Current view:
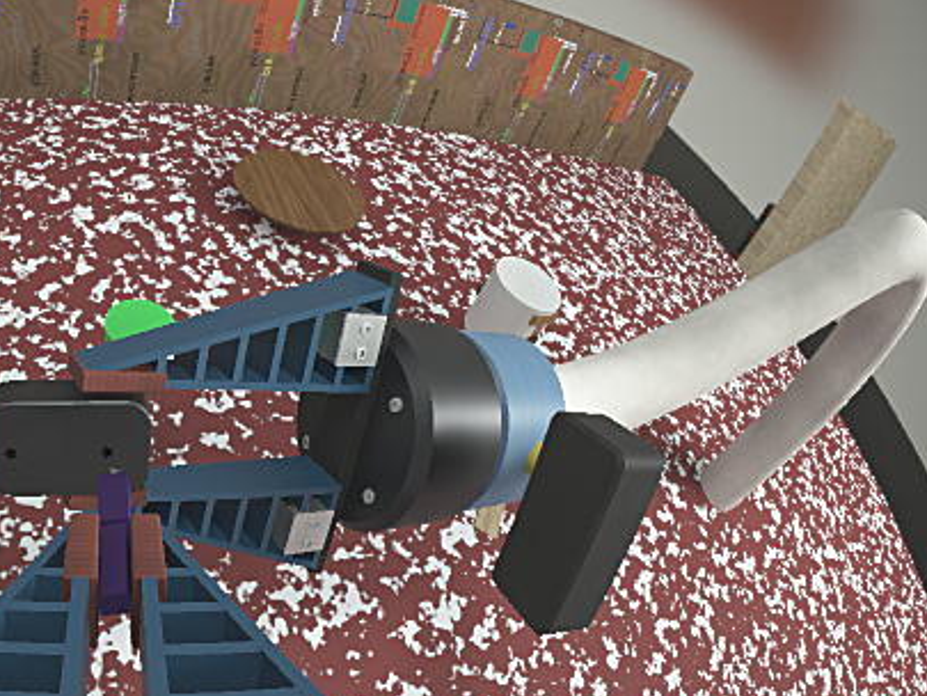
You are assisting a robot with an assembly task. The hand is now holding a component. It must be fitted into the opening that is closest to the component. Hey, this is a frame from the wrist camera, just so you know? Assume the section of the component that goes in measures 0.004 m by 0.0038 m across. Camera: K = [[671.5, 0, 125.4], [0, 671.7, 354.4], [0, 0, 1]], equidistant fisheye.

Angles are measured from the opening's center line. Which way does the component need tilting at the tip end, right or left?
Left
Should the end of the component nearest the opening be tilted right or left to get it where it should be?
left
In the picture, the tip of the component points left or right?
right
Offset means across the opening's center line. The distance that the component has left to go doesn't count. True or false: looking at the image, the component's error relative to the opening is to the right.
True
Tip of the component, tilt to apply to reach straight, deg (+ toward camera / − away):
7°
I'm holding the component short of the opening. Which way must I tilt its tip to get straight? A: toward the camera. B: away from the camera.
A
